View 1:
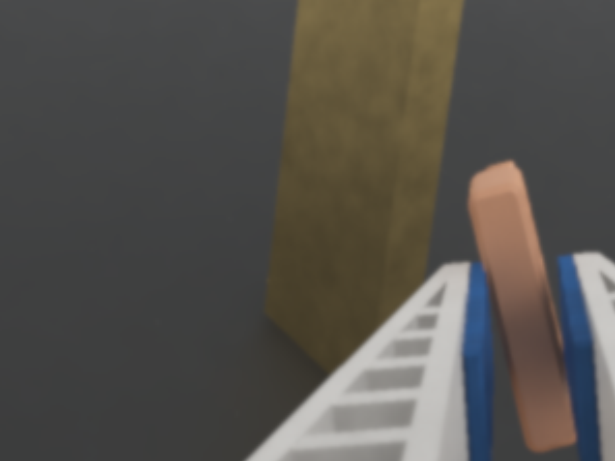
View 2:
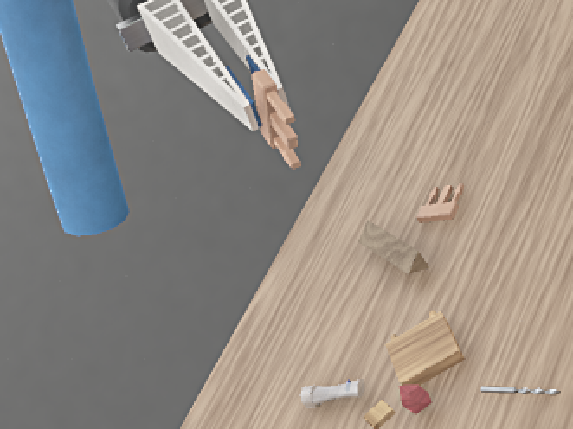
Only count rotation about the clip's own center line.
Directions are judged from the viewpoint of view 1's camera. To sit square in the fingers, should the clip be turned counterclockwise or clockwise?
clockwise
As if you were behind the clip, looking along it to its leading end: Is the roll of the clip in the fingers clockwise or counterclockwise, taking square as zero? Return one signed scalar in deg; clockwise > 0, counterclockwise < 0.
-10
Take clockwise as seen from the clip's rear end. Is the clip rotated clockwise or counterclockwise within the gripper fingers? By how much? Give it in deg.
counterclockwise, 10°
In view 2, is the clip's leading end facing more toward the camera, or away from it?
toward
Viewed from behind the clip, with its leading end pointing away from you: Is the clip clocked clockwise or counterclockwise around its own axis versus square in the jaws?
counterclockwise
